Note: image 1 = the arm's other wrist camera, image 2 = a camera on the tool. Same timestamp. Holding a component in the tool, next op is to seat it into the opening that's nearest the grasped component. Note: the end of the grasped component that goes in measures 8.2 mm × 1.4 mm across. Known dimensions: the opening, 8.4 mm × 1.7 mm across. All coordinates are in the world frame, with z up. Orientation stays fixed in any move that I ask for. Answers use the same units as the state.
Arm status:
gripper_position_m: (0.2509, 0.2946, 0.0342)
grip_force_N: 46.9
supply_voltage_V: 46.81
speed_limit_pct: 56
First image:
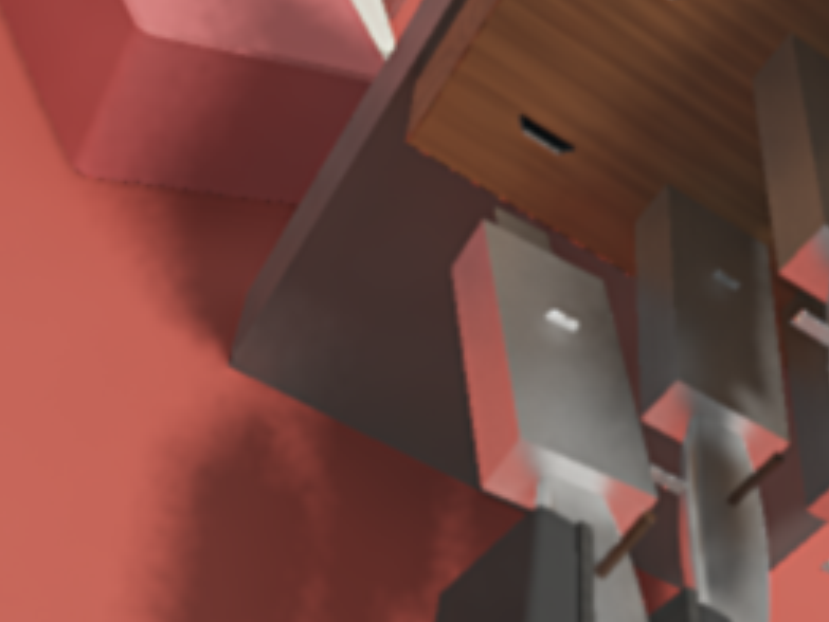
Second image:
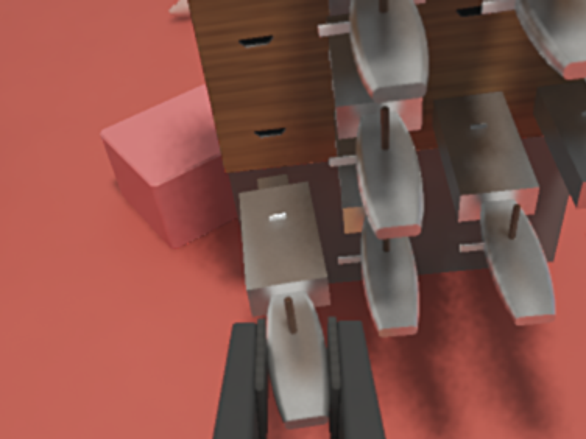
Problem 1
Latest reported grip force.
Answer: 46.9 N

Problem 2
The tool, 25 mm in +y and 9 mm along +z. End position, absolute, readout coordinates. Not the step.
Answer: (0.2509, 0.3196, 0.0432)
